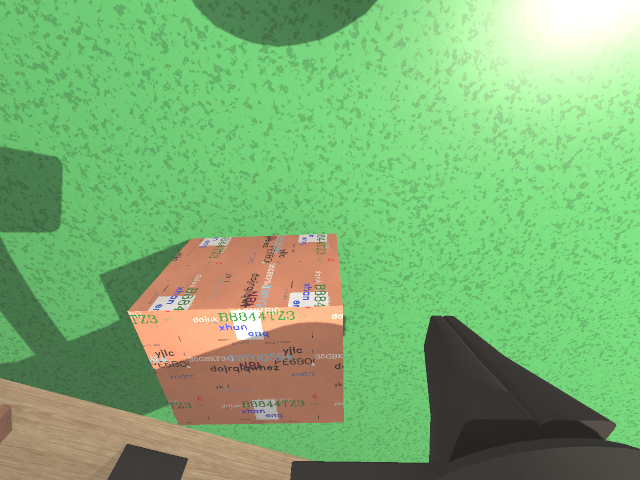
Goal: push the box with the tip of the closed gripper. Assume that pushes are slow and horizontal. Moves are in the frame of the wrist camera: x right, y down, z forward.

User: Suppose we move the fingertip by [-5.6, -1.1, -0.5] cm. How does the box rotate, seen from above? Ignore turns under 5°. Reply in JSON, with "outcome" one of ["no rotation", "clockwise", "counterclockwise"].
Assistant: {"outcome": "counterclockwise"}

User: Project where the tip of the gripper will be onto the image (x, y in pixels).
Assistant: [294, 307]

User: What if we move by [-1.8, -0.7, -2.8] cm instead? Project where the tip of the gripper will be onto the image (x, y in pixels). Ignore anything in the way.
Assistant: [414, 337]

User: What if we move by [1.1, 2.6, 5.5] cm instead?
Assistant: [418, 345]

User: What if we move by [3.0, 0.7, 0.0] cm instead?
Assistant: [513, 349]

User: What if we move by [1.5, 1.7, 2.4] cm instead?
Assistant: [448, 349]
